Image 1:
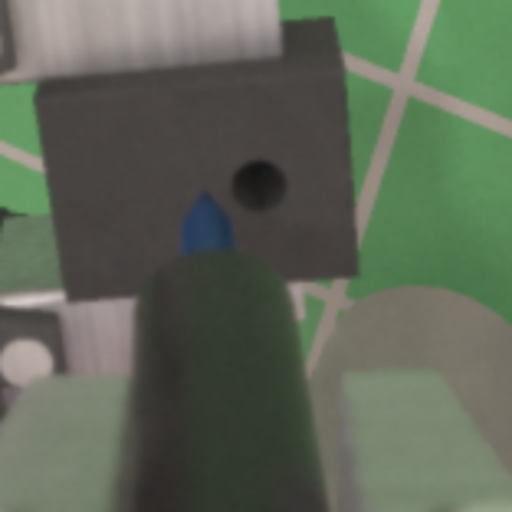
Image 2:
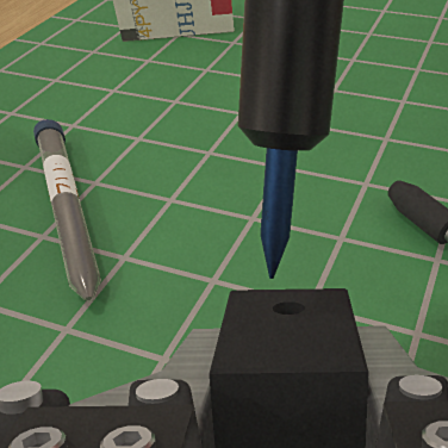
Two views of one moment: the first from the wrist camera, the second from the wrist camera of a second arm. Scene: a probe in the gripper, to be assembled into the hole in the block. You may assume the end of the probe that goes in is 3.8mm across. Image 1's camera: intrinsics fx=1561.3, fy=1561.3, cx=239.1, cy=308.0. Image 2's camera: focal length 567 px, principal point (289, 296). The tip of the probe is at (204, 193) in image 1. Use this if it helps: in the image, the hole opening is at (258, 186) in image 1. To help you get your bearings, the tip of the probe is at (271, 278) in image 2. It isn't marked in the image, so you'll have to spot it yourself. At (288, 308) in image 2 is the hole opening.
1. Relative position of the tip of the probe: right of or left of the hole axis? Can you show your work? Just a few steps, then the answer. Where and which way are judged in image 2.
Leading end at (271, 278), hole at (288, 308)
Gap along the axis ≈ 6.2 mm
Pushed straight in, it lands at (272, 320)
Its miss has a component of 16.0 px left
Scale that way ≈ 7.18 px/mm
Offset = 16.0 / 7.18 = 2.2 mm
Answer: Left
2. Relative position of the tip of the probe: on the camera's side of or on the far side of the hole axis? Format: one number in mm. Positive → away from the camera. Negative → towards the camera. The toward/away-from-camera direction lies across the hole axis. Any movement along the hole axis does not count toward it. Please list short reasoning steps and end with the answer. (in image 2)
Image 2: leading end at (271, 278), hole at (288, 308)
Image 1: leading end at (204, 193), hole at (258, 186)
Let g be the gap along the axis, d the offset away from image 2's camera, and s the offset to the right in image 2
s ≈ -2.2 mm
In image 2 it looks 4.0 mm out along the axis: 0.92 g + 0.4 d + 0.01 s = 4.0
In image 1 it looks -4.3 mm across the axis (right is positive): 1.0 d + 0.07 s = -4.3
Solving: g = 6.2 mm, d = -4.1 mm
Answer: -4.1
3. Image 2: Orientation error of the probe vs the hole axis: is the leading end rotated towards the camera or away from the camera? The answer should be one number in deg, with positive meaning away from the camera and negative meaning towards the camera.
-2
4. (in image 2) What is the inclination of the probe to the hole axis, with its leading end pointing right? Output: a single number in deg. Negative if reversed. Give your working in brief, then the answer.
Leading end at (271, 278)
30 mm back along its center line: (292, 28)
If it were straight, that would be at (263, 26)
The difference has a component of 28.3 px right
At about 8.9 px/mm, that's 28.3 / 8.9 = 3.2 mm
Its back end leans asin(3.2 / 30) = 6° that way, so its leading end points left
Answer: -6
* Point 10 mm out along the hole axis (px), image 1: (261, 233)
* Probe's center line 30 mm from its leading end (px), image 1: (222, 415)
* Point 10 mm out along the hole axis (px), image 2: (287, 240)
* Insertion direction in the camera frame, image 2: [0.02, 0.92, 0.38]
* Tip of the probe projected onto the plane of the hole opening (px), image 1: (205, 166)
